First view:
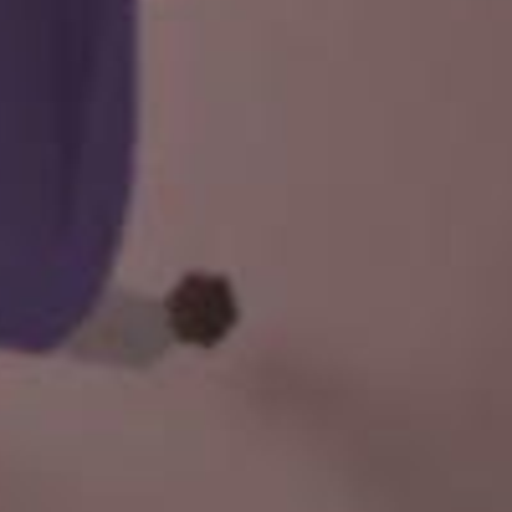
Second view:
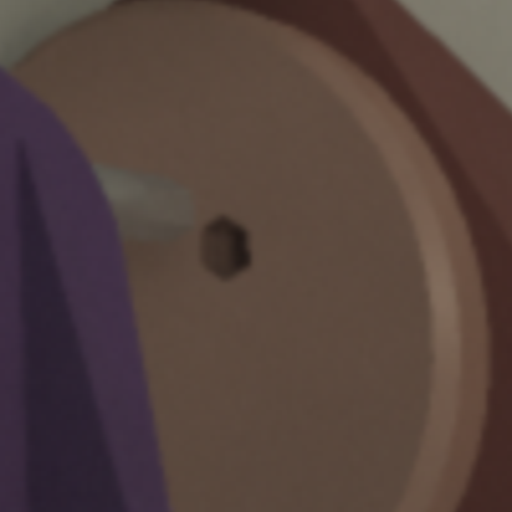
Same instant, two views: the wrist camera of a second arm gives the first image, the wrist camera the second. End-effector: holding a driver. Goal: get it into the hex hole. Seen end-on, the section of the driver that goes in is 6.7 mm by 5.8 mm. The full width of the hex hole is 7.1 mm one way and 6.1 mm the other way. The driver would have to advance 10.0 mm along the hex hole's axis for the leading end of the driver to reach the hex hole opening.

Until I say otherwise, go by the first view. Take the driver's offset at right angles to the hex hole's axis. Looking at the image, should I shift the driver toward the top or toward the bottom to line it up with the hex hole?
Shift it toward the top of the image.
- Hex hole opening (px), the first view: (201, 309)
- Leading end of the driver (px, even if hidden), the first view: (139, 333)
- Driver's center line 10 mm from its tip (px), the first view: (93, 320)
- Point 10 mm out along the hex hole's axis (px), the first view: (157, 295)
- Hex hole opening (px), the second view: (224, 247)
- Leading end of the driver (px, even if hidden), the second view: (171, 210)
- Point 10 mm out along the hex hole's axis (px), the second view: (179, 242)
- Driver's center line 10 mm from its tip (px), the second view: (123, 203)
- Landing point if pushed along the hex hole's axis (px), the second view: (215, 216)
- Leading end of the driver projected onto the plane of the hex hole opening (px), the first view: (183, 346)
